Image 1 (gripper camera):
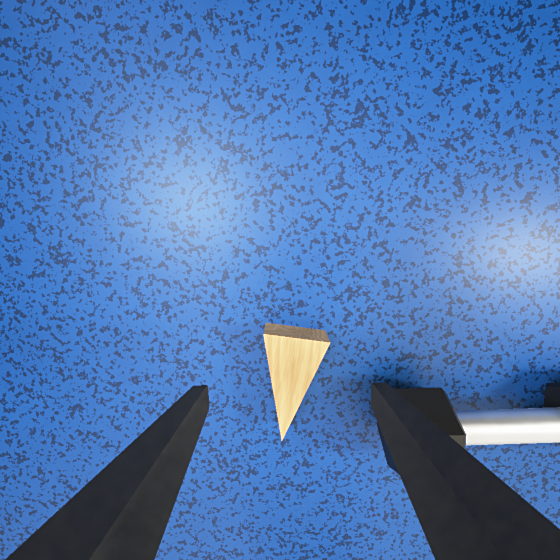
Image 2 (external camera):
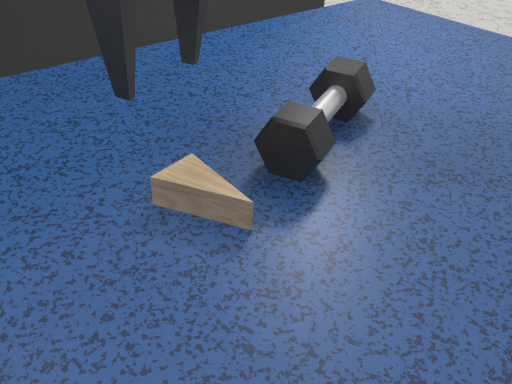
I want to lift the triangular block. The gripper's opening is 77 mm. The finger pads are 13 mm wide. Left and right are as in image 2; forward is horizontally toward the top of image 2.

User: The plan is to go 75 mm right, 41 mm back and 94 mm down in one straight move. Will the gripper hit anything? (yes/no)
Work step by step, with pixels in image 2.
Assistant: Path of the gripper's tip: (159, 79) to (252, 212)
Height above the table: 108 mm to 14 mm
Nothing is in the way.
Answer: no
